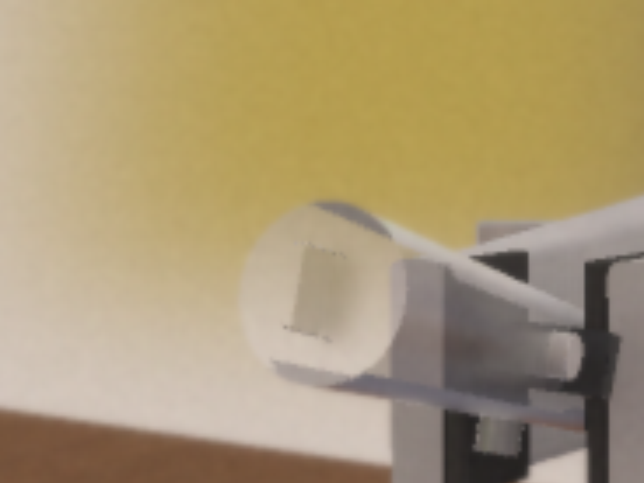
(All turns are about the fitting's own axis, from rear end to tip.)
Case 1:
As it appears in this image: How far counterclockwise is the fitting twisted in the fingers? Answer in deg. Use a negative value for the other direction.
-6
